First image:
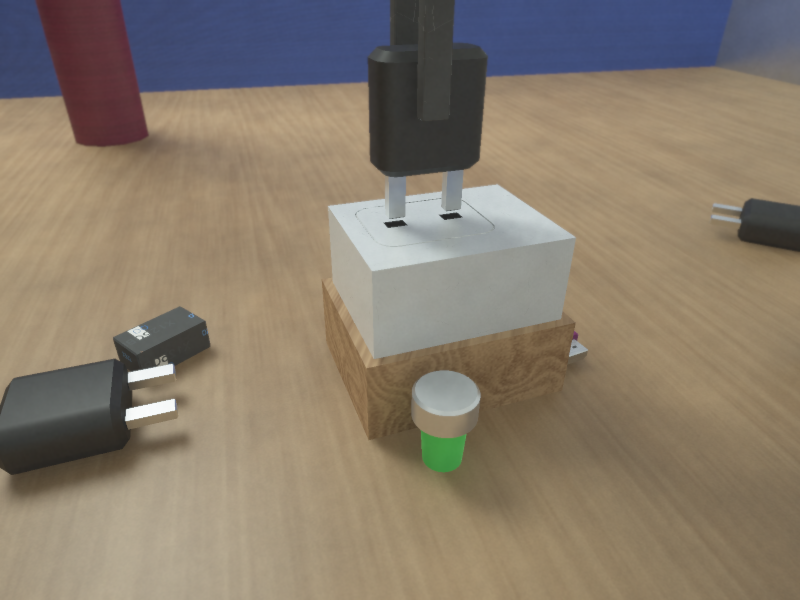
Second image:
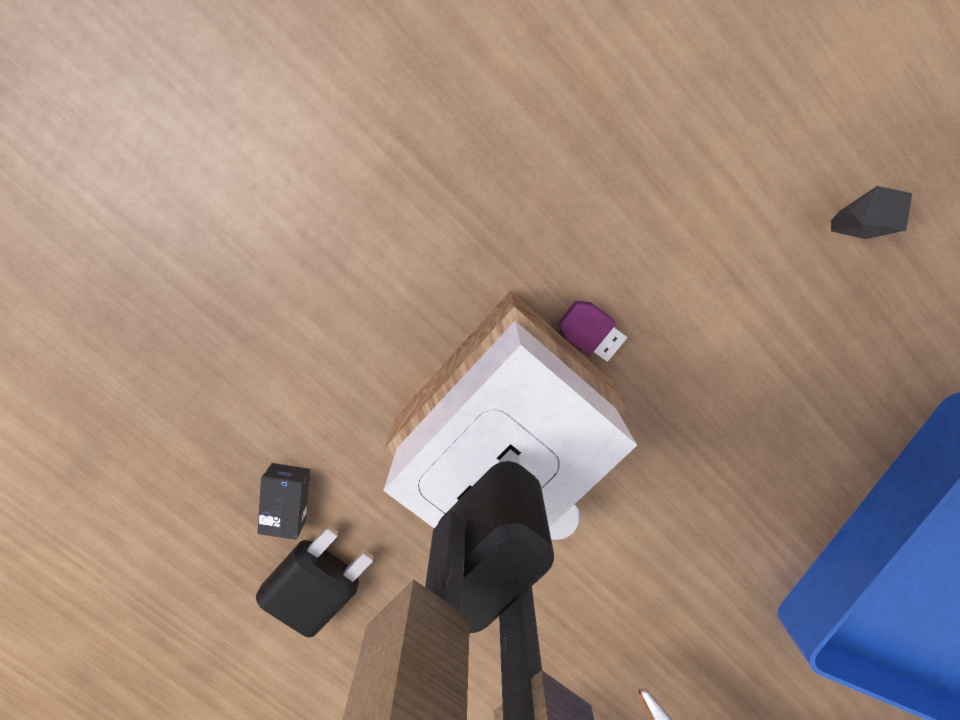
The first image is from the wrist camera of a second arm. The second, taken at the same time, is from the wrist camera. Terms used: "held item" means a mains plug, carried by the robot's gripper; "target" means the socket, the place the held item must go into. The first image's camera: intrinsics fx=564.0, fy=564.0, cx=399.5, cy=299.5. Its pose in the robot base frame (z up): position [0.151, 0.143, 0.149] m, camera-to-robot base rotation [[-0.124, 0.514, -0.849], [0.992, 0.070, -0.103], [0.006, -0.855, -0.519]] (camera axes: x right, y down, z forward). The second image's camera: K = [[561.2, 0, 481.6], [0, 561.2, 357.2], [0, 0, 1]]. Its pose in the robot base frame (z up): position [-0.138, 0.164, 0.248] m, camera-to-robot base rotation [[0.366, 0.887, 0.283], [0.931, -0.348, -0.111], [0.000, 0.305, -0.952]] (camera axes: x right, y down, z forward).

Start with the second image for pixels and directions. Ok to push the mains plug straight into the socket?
Yes. It's lined up and straight, so slide it straight in.
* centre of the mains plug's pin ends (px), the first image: [423, 212]
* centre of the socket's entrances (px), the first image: [423, 219]
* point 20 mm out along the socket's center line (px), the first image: [425, 166]
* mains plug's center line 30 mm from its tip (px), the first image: [426, 130]
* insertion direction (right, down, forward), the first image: [-0.01, 0.85, 0.52]
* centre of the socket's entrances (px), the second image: [488, 475]
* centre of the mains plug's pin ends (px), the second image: [487, 478]
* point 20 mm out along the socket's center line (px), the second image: [489, 506]
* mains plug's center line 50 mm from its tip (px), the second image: [489, 572]
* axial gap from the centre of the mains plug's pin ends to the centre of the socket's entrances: 3 mm
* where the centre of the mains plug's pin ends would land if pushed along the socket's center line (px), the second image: [487, 475]
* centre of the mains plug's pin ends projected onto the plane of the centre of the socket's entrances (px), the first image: [423, 219]
